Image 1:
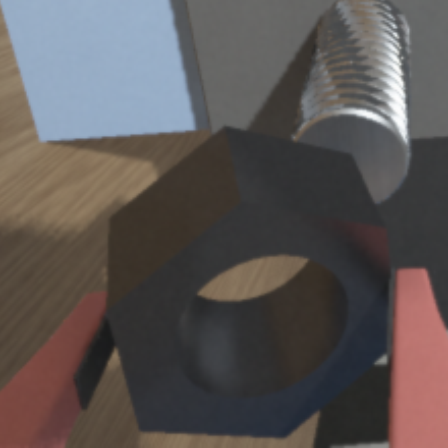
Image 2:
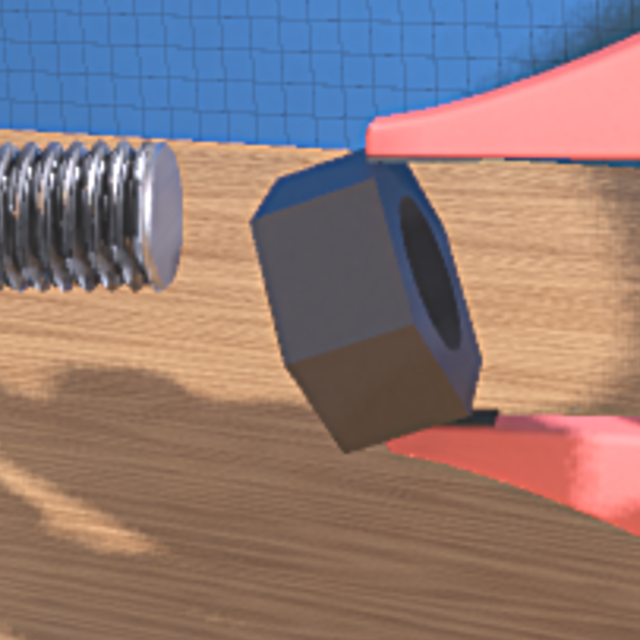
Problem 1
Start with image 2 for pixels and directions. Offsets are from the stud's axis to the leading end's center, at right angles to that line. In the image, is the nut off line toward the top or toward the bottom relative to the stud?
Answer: Toward the bottom
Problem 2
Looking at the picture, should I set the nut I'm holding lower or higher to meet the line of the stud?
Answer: higher
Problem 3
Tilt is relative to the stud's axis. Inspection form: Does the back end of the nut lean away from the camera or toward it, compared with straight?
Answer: The back end leans 6° toward the camera.
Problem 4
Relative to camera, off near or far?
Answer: Far
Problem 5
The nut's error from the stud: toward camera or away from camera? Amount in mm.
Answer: Away from camera, 3.1 mm.
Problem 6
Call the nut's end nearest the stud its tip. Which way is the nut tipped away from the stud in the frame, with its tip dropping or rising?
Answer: dropping
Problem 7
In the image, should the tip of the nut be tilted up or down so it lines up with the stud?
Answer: up
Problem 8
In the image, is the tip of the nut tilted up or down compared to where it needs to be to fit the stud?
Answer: down
